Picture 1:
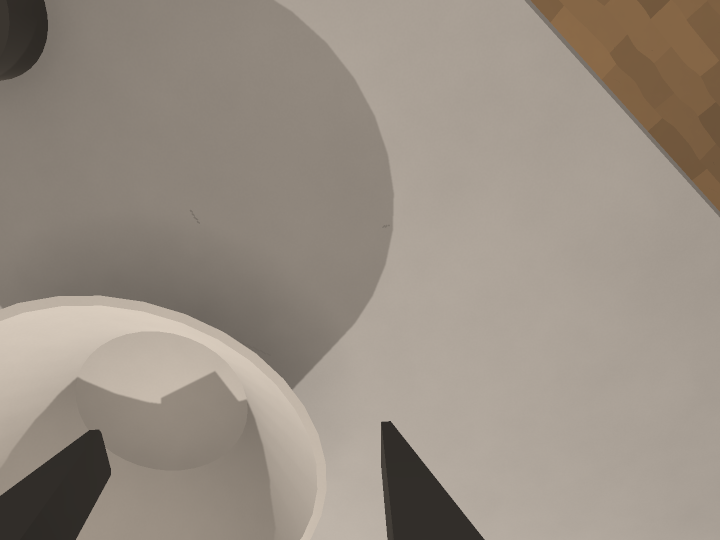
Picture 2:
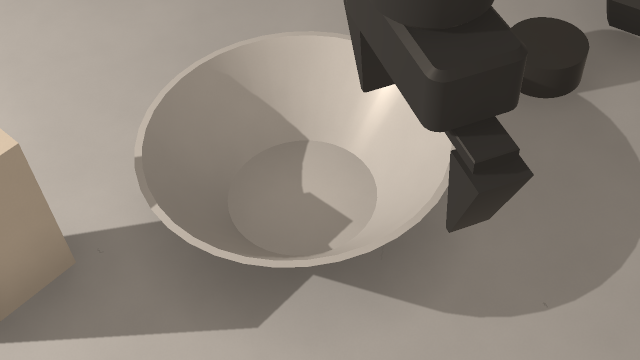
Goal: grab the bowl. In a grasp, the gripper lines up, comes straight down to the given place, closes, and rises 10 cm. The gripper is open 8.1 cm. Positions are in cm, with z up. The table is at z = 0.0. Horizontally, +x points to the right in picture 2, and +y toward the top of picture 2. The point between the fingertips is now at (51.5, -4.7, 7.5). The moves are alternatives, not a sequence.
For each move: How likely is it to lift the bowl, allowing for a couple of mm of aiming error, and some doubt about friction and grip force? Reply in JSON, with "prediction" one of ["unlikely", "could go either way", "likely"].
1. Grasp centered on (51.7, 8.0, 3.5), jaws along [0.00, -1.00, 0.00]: {"prediction": "unlikely"}
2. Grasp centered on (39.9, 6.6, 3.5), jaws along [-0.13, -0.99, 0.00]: {"prediction": "unlikely"}
